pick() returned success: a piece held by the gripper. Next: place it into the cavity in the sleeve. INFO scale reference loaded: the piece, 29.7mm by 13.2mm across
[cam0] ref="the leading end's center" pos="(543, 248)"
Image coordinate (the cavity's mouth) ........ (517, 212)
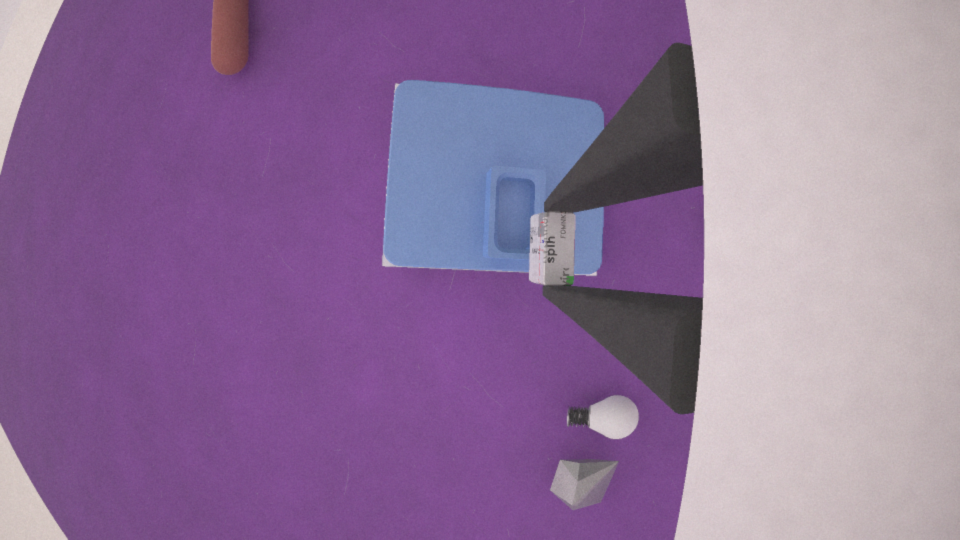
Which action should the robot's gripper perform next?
Move the piece 18.9 mm up in the image and 3.7 mm towards the camera. Then push it straight in.
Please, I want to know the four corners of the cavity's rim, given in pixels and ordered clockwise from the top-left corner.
(500, 175), (536, 178), (534, 249), (497, 247)
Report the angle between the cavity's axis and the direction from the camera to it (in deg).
16 degrees
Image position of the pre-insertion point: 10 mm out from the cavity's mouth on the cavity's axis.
(523, 210)
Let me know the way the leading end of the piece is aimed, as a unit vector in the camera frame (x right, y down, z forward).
[-0.17, -0.04, 0.98]
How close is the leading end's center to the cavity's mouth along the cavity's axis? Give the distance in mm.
13.0 mm
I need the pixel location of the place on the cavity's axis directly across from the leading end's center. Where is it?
(524, 209)
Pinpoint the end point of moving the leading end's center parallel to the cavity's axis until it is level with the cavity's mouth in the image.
(535, 249)
